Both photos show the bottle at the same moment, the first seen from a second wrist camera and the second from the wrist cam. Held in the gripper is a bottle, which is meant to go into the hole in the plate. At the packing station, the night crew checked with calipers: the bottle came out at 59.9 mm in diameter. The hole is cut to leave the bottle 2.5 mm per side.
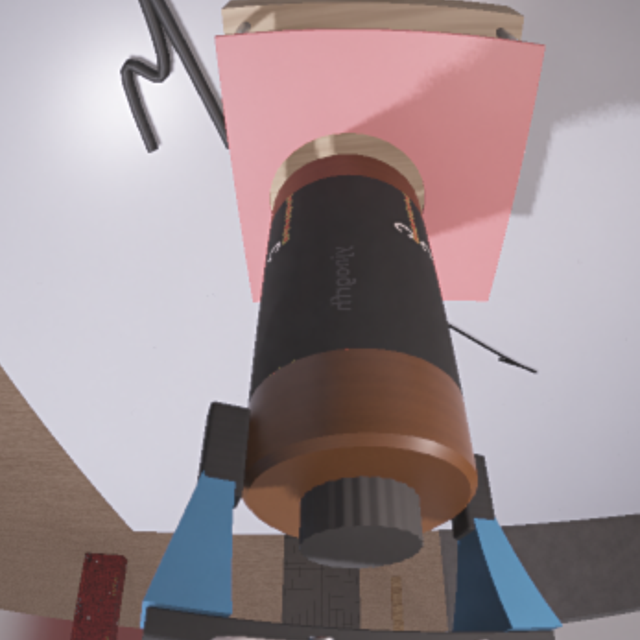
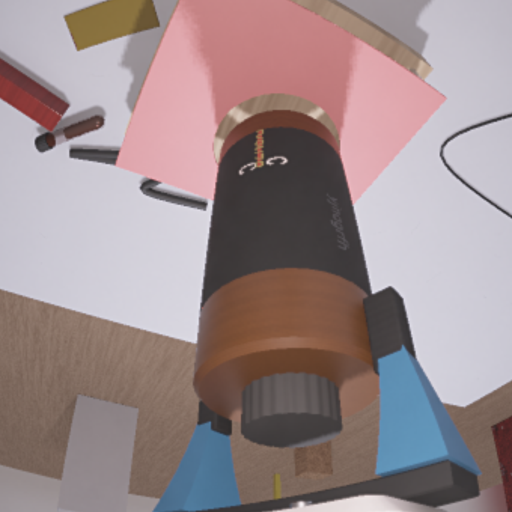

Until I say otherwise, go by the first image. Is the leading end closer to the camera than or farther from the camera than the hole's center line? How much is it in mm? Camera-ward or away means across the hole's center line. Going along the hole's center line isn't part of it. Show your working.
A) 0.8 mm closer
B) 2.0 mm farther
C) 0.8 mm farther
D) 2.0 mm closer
The first image: leading end at (346, 216), hole at (347, 202)
The second image: leading end at (280, 160), hole at (276, 150)
Let g be the gap along the axis, d the offset away from the first image's camera, and s the offset to the right in the first image
s ≈ -0.9 mm
In the first image it looks 5.7 mm out along the axis: 0.53 g + 0.85 d = 5.7
In the second image it looks 1.3 mm across the axis (right is positive): 0.88 d + 0.47 s = 1.3
Solving: g = 7.6 mm, d = 2.0 mm
Final answer: B
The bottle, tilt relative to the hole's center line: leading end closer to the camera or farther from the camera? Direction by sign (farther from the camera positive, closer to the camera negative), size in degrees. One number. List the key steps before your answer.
If it were straight, the bottle would be seen about 33° from end-on
It's seen about 33° from end-on
Its back end leans 33 - 33 = 0°
Final answer: 0
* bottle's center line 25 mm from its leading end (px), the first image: (348, 253)
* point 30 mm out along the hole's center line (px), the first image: (350, 244)
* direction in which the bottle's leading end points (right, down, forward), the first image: [0.00, -0.81, 0.58]
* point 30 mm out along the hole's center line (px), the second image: (278, 184)
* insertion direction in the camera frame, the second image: [0.00, -0.81, 0.59]
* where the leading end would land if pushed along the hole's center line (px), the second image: (279, 152)
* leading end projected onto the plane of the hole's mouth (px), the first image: (345, 206)
